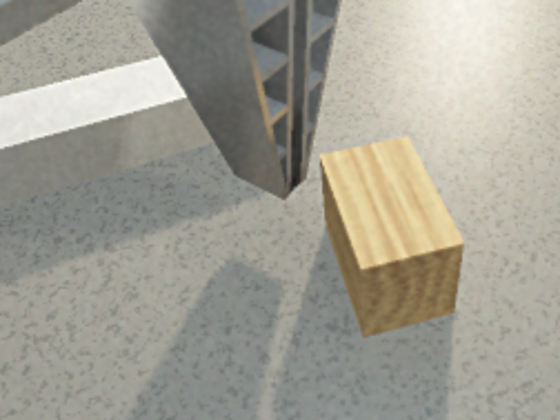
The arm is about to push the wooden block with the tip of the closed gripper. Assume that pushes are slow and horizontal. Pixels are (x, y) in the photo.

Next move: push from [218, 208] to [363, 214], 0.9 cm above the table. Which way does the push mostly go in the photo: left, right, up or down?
right

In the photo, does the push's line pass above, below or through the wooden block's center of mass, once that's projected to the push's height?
Above it

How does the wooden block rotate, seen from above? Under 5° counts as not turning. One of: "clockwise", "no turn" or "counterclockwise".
clockwise
